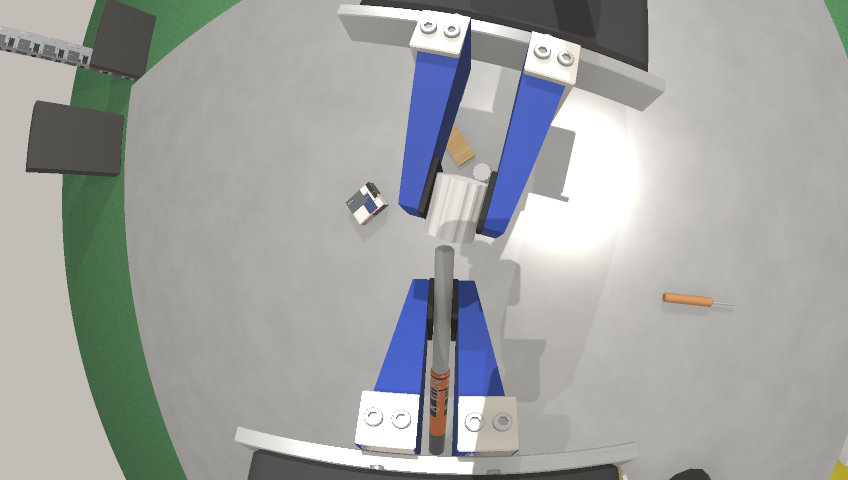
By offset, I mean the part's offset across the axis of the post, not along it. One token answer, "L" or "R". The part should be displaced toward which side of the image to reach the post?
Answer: L

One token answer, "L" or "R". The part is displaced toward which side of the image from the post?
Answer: R

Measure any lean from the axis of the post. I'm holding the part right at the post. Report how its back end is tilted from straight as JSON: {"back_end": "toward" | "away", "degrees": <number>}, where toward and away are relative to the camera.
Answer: {"back_end": "away", "degrees": 6}

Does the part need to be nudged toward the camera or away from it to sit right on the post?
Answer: Away from it

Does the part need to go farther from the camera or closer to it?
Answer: Farther from the camera, by 9.7 mm.

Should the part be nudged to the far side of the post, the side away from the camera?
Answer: Yes

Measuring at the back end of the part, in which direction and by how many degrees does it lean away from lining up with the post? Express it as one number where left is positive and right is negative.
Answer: -13°

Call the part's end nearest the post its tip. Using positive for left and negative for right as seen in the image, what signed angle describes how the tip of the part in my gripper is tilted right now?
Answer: 13°
